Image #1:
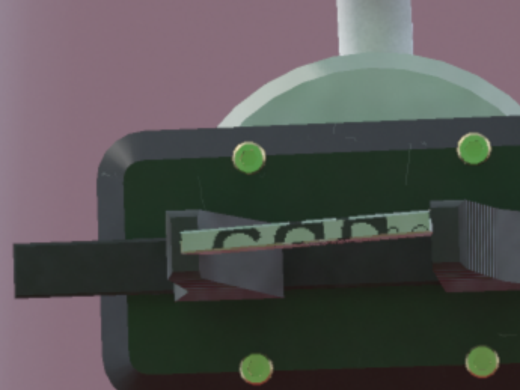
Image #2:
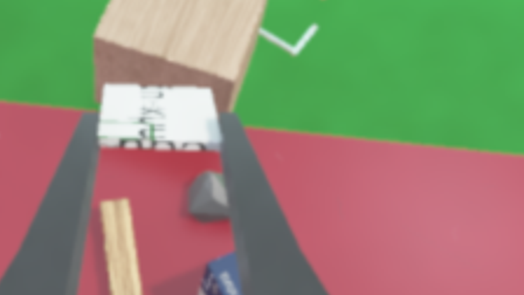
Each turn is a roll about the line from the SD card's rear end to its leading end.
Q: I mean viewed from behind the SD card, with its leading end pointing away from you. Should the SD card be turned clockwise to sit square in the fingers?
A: no
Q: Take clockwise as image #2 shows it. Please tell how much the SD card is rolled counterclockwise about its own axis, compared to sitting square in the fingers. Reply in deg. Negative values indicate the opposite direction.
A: -2.8
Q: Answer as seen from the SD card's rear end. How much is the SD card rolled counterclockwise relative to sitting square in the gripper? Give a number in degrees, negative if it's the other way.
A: -2.8
